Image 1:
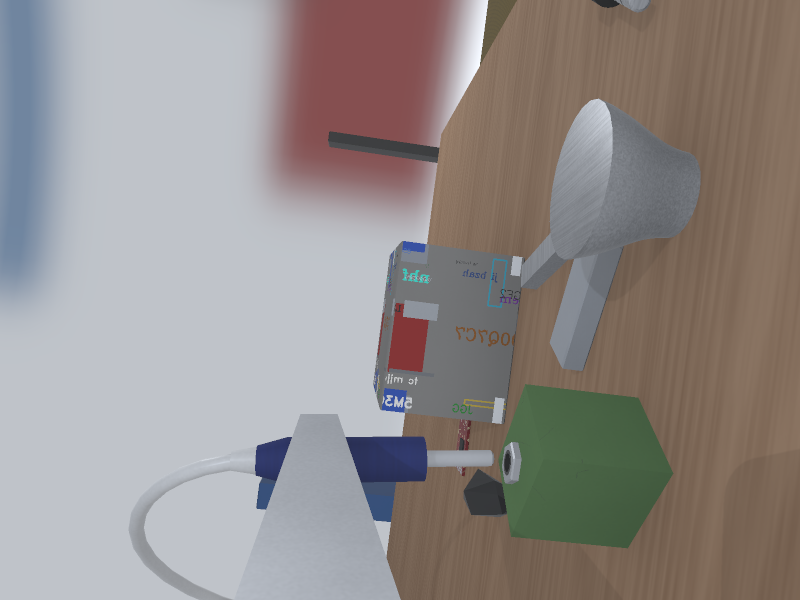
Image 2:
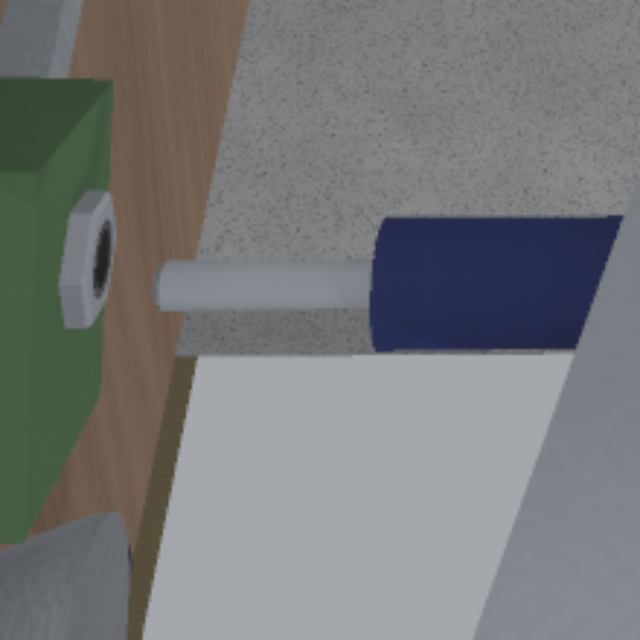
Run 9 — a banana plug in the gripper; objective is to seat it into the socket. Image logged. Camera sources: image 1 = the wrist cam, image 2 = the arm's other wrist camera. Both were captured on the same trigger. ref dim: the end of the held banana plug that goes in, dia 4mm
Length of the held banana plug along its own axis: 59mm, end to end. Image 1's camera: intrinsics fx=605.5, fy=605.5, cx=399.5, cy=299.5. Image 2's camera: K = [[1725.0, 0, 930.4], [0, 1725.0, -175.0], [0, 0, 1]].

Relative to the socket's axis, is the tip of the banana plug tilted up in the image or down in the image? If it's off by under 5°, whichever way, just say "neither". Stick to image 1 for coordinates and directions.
up

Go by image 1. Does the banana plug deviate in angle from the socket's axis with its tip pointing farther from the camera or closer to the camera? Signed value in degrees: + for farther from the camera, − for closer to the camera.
+2

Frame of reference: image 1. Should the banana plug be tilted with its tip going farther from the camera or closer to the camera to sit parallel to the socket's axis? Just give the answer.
closer

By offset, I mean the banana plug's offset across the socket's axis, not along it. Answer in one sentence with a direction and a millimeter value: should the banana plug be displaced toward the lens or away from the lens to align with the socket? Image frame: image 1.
It should be displaced 2.0 mm away from the lens.

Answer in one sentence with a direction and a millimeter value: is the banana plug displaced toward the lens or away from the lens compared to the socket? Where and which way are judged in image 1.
It is displaced 2.0 mm toward the lens.

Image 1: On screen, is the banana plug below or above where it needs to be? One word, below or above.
above
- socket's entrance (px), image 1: (507, 462)
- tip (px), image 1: (492, 458)
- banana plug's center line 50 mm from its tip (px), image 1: (294, 460)
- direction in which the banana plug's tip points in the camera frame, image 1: [0.99, 0.03, 0.13]
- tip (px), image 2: (158, 285)
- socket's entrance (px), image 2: (102, 258)
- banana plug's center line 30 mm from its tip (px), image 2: (527, 282)
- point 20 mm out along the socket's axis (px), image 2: (356, 260)
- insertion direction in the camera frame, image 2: [-0.97, -0.07, -0.24]
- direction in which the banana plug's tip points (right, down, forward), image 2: [-0.99, -0.03, -0.13]
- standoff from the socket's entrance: 4.5 mm
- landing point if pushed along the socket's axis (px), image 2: (99, 285)
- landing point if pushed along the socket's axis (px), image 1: (509, 459)

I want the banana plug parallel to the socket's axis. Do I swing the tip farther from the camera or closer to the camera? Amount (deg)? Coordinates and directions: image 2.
closer, 7°

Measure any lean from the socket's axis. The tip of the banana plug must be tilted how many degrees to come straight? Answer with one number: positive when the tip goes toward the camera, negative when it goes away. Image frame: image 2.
+7°
